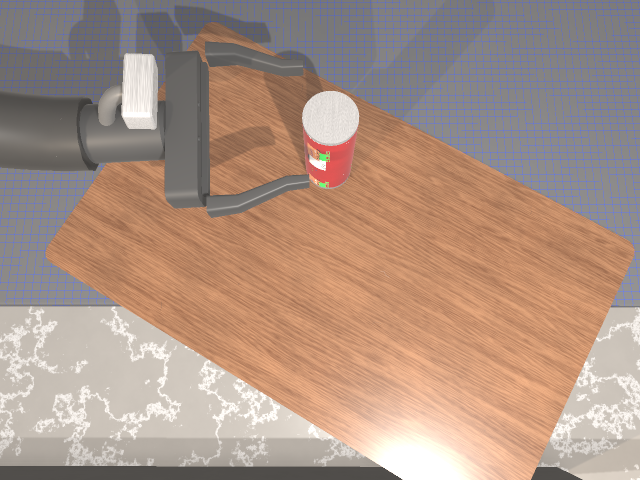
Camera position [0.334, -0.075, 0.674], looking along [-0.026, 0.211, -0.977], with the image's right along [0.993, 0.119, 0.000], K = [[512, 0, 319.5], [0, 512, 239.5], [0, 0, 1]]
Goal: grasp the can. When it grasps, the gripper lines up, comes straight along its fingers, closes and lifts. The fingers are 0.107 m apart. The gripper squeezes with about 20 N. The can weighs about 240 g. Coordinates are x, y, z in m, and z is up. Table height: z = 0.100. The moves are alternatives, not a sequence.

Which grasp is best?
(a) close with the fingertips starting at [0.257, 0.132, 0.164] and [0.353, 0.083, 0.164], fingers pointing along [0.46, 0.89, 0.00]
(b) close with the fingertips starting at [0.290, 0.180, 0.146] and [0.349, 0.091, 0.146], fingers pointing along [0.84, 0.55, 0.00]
(b)

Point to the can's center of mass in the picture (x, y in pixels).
[329, 145]
